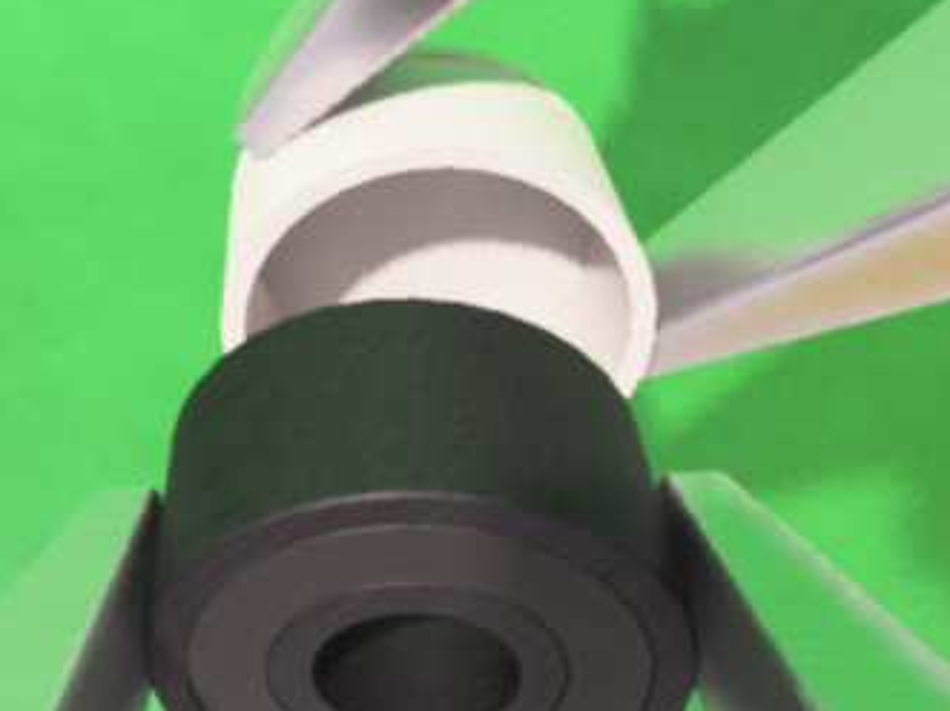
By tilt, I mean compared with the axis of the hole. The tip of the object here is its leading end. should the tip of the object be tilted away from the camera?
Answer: yes

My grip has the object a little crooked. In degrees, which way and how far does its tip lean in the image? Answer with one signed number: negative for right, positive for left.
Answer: -2°

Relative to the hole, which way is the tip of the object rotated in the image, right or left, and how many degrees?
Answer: Right, 2 degrees

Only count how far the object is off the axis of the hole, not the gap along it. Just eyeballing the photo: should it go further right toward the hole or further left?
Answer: It should go further right.

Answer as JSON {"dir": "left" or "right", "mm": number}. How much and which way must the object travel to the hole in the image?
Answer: {"dir": "right", "mm": 5}

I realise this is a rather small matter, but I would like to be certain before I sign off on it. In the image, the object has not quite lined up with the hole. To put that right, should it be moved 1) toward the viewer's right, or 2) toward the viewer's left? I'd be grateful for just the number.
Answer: 1

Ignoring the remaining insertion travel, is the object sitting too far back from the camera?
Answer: No.
